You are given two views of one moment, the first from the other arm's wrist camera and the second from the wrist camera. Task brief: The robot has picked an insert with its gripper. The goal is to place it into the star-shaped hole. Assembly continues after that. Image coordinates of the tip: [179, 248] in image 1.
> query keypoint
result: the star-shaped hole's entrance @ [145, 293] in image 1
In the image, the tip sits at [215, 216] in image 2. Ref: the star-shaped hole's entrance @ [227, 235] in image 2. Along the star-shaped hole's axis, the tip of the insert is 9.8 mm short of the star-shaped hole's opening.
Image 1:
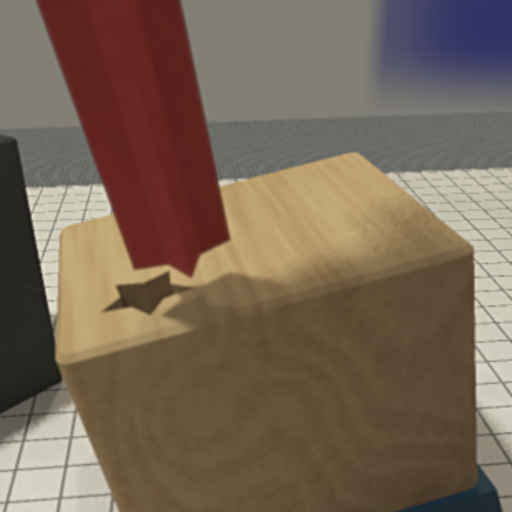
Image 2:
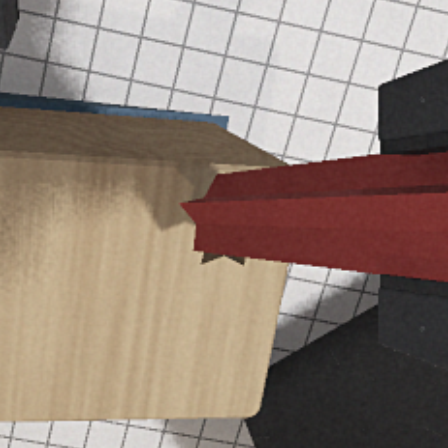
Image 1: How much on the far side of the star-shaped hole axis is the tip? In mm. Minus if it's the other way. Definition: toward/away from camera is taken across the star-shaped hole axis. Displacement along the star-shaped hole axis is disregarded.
-7
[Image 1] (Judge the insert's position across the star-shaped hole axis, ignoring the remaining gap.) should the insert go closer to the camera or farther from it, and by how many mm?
farther from the camera, 7 mm
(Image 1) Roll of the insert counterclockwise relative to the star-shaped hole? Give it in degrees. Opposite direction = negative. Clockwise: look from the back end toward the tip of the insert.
+2
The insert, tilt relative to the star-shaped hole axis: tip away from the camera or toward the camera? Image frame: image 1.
away
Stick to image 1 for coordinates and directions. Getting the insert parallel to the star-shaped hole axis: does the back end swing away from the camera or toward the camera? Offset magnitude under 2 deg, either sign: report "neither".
away
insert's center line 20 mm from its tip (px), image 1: [150, 145]
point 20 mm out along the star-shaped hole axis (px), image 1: [113, 189]
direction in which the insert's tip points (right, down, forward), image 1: [0.12, 0.58, 0.81]
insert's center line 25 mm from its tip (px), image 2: [270, 216]
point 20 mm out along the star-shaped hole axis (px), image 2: [263, 267]
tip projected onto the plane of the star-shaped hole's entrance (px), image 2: [199, 203]
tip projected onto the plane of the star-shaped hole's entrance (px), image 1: [193, 299]
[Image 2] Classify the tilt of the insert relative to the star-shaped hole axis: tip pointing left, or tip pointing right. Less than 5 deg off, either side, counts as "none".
none
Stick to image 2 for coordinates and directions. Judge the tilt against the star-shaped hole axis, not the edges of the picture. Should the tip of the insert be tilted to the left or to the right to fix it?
The tip should be tilted to the right.
